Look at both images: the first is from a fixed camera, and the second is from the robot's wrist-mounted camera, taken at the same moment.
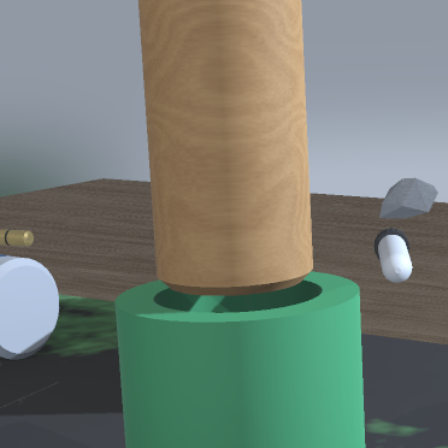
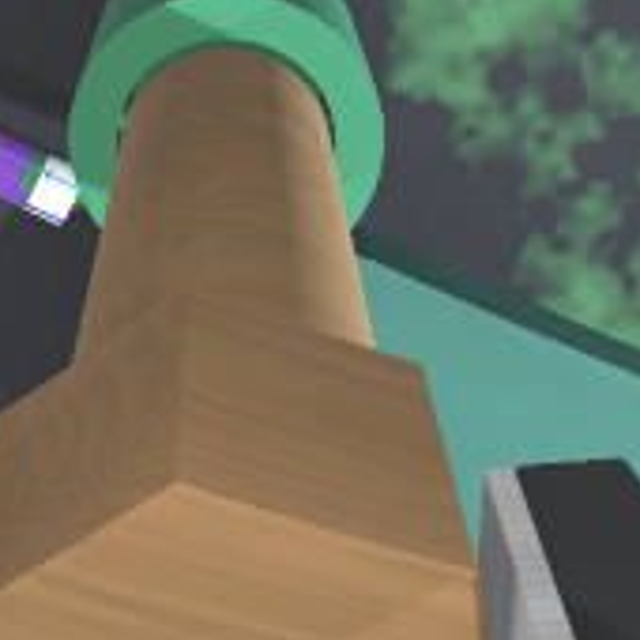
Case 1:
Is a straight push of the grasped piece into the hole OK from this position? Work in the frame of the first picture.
Yes. It's lined up and straight, so slide it straight in.
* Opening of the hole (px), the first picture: (238, 293)
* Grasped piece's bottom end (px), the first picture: (236, 281)
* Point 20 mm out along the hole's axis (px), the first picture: (232, 185)
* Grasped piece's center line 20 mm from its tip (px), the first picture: (229, 173)
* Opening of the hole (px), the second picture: (226, 143)
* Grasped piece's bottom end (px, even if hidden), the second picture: (225, 142)
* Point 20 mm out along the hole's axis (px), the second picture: (226, 192)
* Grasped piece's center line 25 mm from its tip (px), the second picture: (225, 205)
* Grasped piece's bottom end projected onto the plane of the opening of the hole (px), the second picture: (225, 138)
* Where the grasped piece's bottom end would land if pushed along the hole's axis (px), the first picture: (236, 292)
